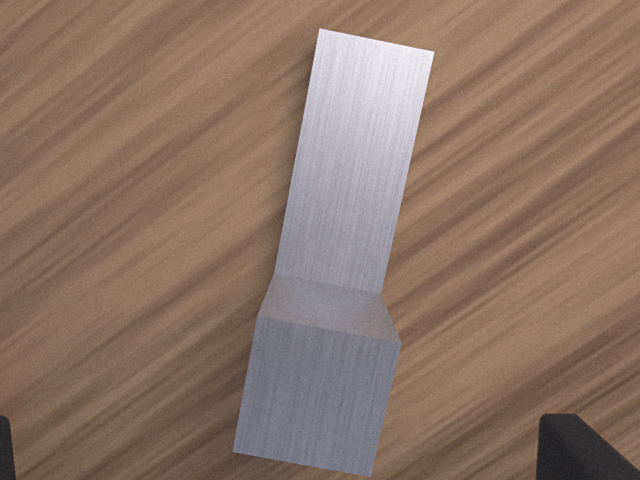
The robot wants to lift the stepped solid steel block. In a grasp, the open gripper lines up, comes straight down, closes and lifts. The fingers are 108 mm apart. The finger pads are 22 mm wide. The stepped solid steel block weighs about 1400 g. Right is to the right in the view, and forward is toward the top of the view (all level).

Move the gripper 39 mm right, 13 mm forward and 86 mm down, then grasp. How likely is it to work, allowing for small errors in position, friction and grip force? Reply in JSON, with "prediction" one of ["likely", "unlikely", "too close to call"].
{"prediction": "likely"}
